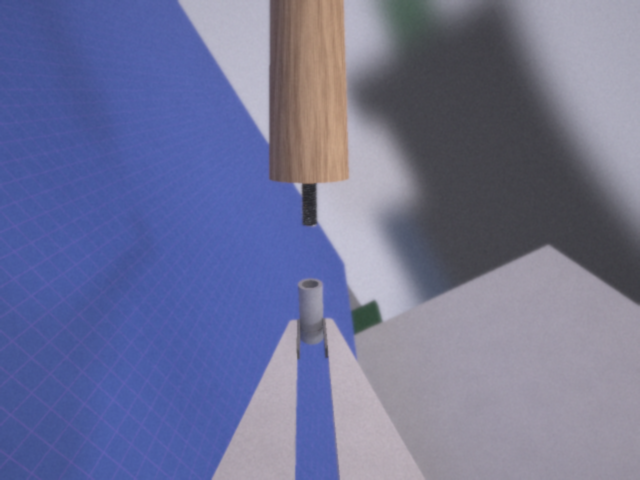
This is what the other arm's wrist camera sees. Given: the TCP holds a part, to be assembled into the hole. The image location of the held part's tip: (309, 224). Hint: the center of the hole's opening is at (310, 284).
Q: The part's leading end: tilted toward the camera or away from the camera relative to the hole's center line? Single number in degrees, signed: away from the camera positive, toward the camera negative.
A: -3

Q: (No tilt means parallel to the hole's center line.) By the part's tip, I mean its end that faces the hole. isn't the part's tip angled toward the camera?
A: yes

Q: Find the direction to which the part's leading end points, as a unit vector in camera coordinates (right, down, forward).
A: [0.00, 0.96, 0.27]

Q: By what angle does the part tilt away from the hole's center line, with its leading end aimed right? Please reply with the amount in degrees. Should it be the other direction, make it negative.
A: -1

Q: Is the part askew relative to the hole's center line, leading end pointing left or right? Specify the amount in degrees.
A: Left, 1 degree

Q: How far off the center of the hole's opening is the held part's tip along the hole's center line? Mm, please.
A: 23 mm

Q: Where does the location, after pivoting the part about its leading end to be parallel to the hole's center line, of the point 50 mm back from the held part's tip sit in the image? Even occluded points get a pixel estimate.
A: (305, 72)

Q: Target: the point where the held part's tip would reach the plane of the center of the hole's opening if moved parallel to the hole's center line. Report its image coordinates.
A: (311, 281)
